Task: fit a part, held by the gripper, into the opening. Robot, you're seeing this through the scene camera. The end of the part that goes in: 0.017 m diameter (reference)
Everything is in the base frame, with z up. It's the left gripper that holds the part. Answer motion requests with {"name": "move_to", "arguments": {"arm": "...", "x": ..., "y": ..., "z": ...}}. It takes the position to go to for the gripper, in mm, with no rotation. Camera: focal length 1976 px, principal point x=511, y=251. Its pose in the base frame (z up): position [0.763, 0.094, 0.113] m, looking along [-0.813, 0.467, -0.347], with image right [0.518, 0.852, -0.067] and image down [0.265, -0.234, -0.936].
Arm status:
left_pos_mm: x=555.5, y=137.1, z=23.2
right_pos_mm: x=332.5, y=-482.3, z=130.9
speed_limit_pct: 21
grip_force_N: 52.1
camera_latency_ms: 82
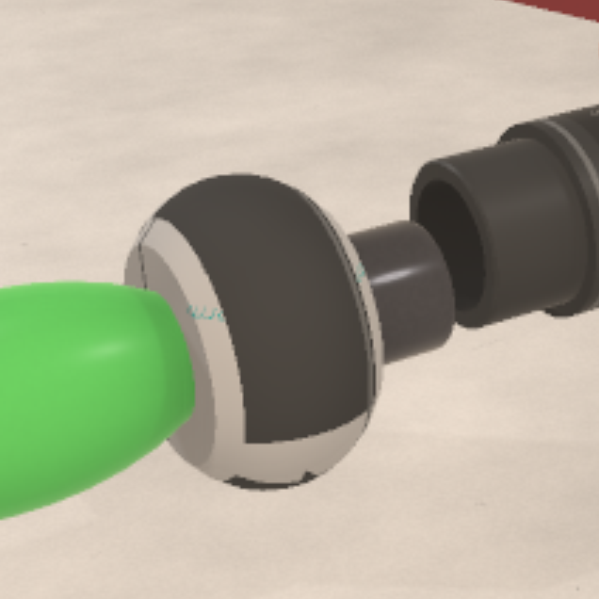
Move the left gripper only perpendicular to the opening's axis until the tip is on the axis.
{"name": "move_to", "arguments": {"arm": "left", "x": 546.9, "y": 137.1, "z": 23.7}}
